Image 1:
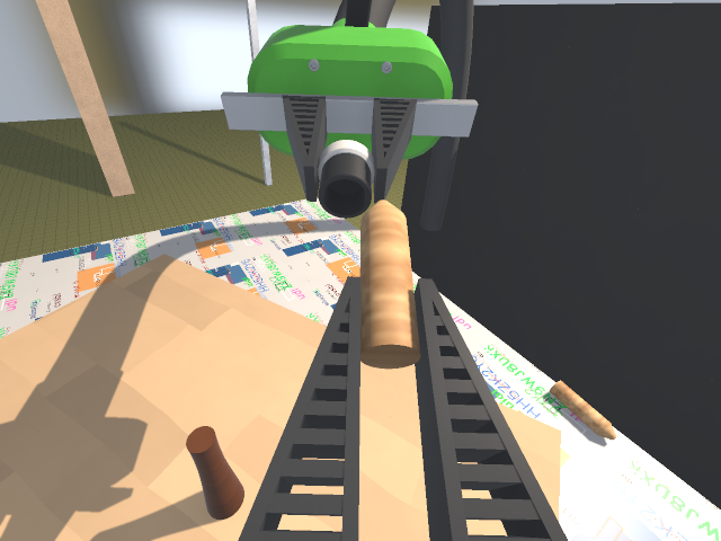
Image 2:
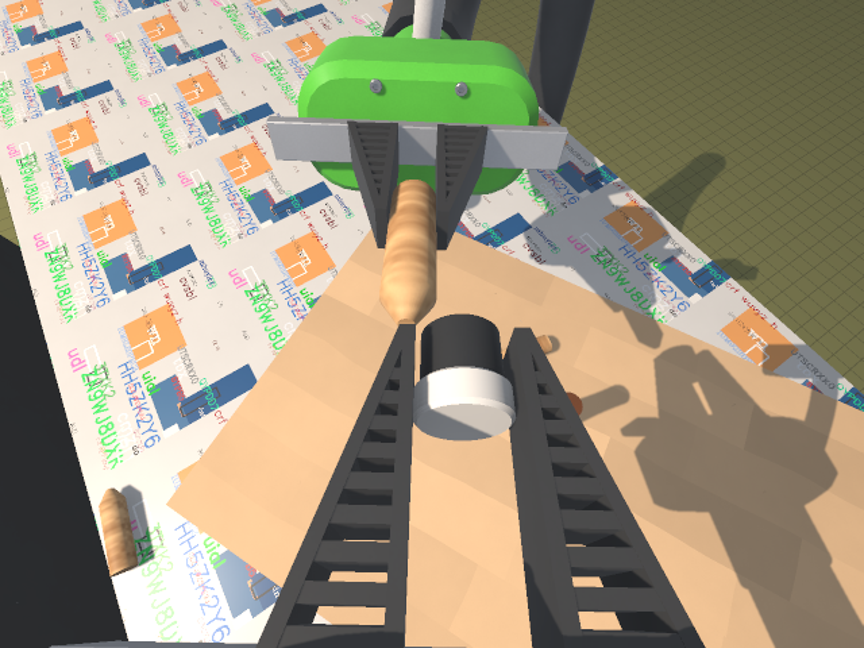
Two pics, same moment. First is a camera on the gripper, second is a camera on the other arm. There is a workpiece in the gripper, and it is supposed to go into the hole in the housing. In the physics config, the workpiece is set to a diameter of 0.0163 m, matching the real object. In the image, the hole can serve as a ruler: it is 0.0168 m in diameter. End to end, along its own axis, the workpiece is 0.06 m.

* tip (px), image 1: (382,204)
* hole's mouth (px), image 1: (345,198)
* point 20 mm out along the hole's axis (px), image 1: (342,233)
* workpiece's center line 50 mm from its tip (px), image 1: (388,323)
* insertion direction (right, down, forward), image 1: [0.02, -0.74, 0.67]
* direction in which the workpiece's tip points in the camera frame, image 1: [0.02, -0.79, 0.61]
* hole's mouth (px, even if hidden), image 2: (460,336)
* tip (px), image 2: (406,324)
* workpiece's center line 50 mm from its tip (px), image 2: (413,215)
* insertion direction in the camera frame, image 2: [-0.02, 0.80, -0.60]
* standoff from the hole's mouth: 3 mm
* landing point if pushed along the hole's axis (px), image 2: (405,334)
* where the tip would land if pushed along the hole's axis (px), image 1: (382,199)
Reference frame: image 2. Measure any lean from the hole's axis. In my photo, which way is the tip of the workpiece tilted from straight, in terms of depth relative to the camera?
Toward the camera
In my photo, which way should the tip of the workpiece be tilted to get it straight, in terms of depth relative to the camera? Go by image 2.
Away from the camera
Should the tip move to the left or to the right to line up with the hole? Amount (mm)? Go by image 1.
left, 14 mm
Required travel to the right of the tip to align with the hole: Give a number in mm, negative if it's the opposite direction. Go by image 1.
-14
